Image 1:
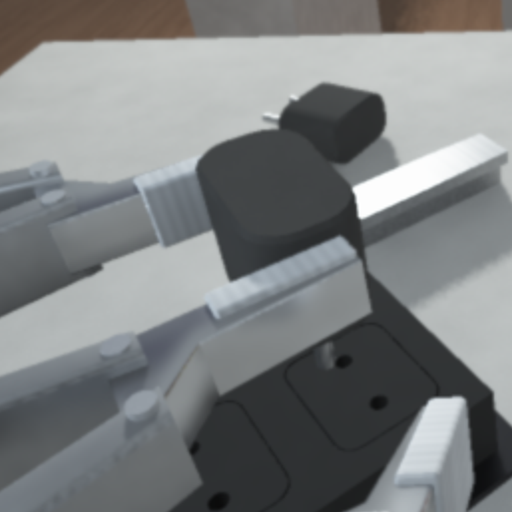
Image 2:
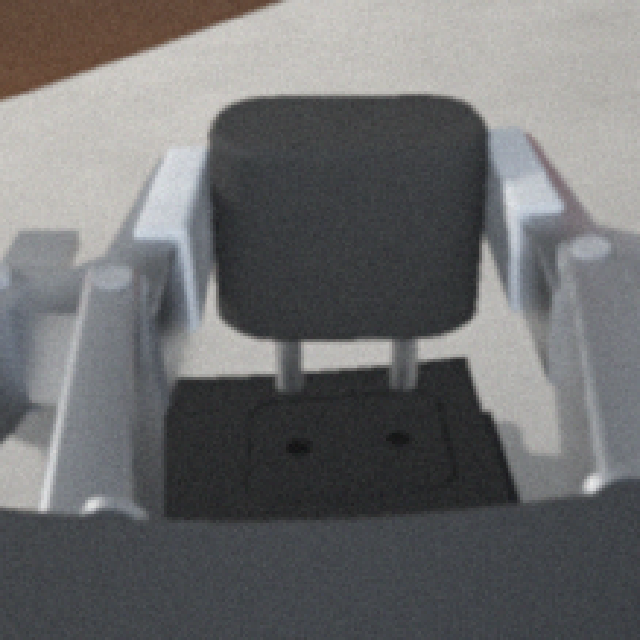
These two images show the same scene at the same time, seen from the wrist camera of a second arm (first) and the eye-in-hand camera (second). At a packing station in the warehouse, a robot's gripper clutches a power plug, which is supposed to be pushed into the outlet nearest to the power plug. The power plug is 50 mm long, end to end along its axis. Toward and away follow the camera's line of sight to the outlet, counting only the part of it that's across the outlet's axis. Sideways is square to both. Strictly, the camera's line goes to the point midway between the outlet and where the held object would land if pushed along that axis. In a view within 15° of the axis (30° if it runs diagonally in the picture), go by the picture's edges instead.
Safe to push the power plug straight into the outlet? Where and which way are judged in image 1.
No. Swing the power plug's top 3.1 degrees away from the camera, pivoting on its bottom. Turn it 2.8 degrees counterclockwise, as seen from its top. Move the power plug 10 mm right and 3 mm away from the camera. Then slide it straight in.
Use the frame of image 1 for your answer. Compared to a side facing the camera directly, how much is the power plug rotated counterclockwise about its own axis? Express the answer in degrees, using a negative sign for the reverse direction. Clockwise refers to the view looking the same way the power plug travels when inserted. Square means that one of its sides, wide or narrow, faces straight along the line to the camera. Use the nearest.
15.4
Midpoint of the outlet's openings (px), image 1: (360, 381)
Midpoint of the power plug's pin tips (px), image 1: (309, 339)
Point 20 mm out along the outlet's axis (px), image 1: (349, 328)
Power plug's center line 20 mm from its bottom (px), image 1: (296, 280)
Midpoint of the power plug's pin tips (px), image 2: (345, 386)
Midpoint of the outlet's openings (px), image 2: (348, 443)
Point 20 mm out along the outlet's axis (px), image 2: (344, 364)
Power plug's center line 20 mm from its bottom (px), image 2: (347, 290)
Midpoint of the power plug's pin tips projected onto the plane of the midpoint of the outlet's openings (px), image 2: (351, 479)
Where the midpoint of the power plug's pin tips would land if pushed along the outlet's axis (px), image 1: (326, 401)
